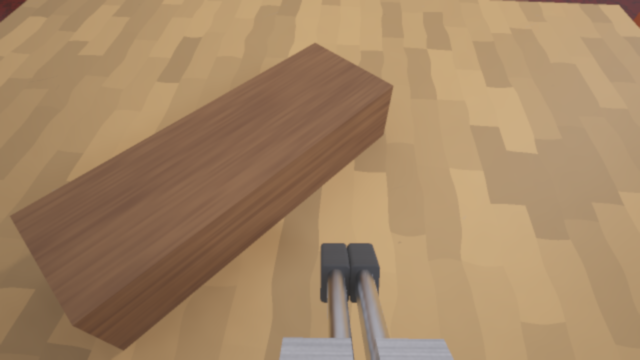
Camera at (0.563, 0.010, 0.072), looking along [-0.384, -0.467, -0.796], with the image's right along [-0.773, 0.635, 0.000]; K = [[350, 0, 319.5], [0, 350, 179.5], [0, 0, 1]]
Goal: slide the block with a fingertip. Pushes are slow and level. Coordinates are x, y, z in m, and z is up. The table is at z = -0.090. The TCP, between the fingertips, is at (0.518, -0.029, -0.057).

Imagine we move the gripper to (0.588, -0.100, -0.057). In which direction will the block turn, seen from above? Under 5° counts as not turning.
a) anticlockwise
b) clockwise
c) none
b
